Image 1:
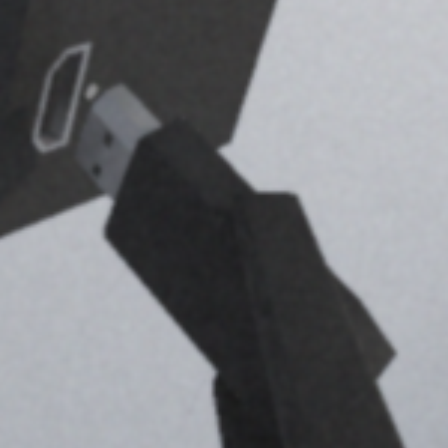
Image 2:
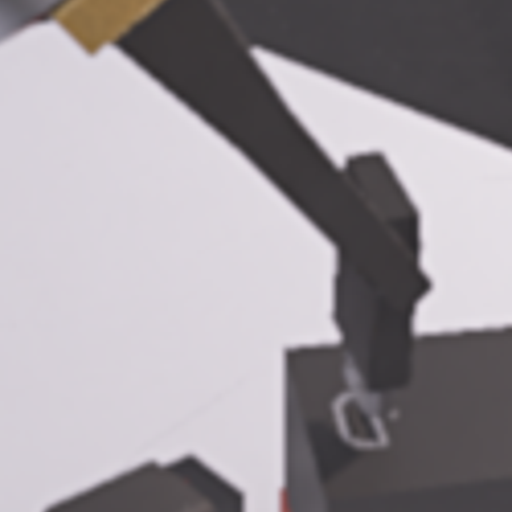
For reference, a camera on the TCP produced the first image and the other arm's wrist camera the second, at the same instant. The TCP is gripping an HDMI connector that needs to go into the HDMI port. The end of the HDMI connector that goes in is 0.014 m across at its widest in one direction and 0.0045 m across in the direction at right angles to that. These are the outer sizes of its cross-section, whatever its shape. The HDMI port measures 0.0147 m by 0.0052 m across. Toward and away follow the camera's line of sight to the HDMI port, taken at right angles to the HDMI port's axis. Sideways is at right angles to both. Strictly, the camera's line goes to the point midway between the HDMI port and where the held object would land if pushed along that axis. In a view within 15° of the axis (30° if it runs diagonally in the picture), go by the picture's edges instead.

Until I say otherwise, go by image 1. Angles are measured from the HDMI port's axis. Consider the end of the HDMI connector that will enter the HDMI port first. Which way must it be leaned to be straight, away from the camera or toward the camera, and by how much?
Away from the camera, 7.4°
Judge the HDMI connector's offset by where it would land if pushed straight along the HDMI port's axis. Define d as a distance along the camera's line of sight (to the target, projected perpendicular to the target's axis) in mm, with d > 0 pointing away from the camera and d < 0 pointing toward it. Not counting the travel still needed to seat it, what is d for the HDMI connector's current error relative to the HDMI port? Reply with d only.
1
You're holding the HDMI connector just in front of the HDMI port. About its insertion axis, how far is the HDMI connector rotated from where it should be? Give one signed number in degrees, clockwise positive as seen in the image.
-8.5°
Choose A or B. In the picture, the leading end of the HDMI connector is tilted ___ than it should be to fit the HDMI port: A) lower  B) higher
B
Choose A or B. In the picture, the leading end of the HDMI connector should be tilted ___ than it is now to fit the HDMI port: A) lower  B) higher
A
